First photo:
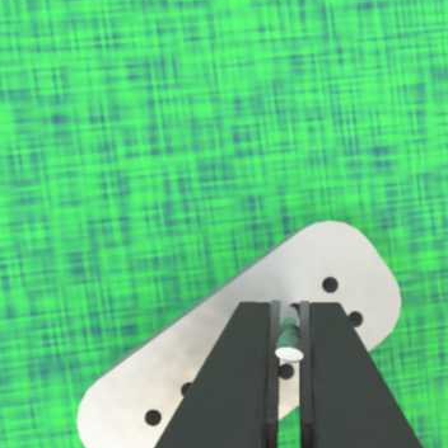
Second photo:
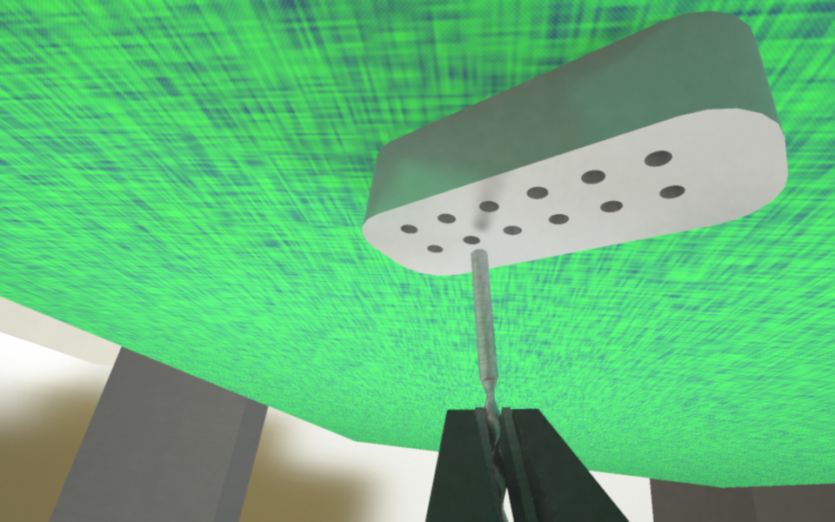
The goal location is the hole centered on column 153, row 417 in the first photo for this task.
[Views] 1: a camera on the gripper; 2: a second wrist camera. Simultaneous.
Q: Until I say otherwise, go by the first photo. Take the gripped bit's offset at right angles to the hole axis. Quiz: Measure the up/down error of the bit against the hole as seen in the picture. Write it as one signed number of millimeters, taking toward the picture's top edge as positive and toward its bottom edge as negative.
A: +22.4 mm
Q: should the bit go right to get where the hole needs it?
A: no
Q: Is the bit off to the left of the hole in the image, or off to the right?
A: It's off to the right.
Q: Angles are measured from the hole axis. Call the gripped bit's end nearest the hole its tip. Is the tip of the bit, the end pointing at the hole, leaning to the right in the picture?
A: Yes
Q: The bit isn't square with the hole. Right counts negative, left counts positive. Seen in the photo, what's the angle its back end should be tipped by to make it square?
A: -8°
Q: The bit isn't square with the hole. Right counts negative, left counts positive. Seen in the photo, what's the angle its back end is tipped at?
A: 8°
